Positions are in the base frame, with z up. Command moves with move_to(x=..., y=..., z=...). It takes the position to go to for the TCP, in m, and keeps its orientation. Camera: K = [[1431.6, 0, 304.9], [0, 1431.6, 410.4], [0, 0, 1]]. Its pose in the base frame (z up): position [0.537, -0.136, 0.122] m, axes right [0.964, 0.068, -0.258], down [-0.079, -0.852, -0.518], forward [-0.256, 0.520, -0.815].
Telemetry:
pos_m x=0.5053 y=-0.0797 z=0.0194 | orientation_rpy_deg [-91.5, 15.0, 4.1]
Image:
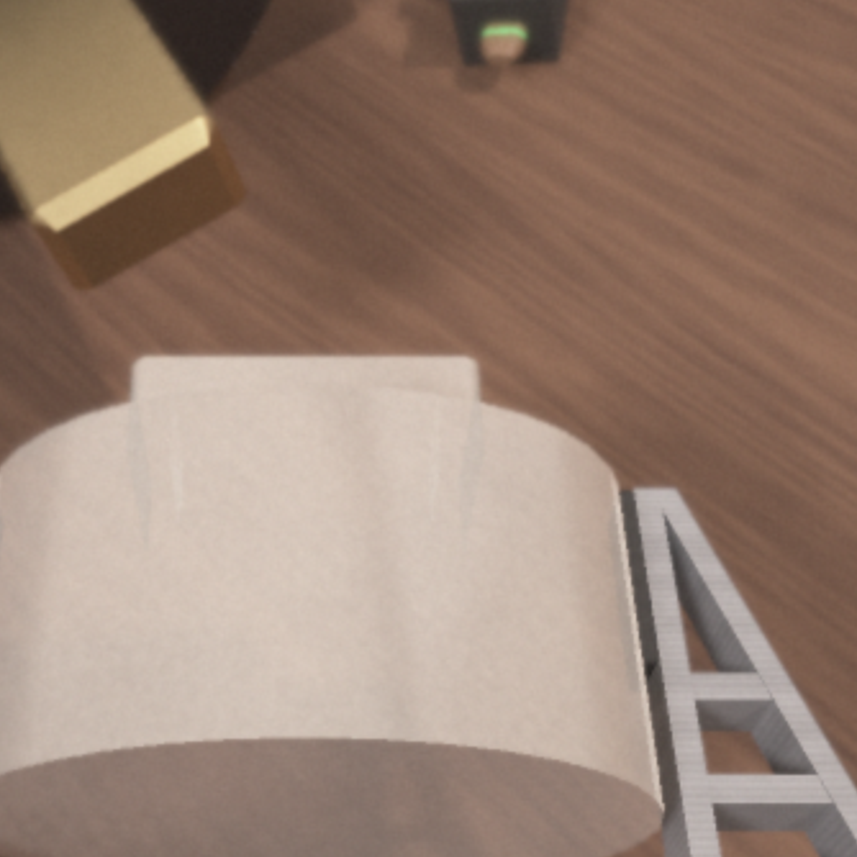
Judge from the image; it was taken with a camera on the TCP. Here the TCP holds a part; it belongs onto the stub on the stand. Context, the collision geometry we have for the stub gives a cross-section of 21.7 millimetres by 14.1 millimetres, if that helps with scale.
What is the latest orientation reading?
[-91.5, 15.0, 4.1]
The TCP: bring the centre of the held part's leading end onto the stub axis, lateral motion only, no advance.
move_to(x=0.5033, y=-0.0809, z=0.0138)
